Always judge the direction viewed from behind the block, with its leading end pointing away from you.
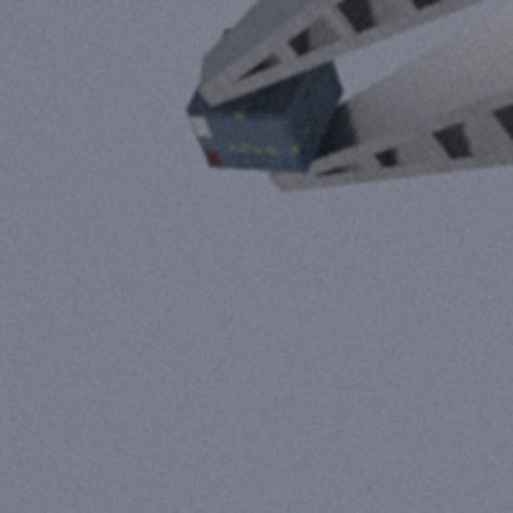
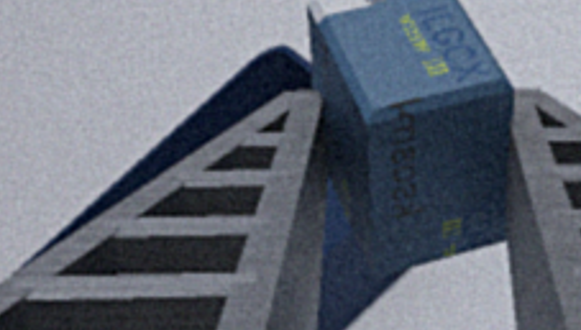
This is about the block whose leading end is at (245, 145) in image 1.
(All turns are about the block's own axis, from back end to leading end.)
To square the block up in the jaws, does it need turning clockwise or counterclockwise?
Clockwise

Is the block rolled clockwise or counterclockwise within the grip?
Counterclockwise
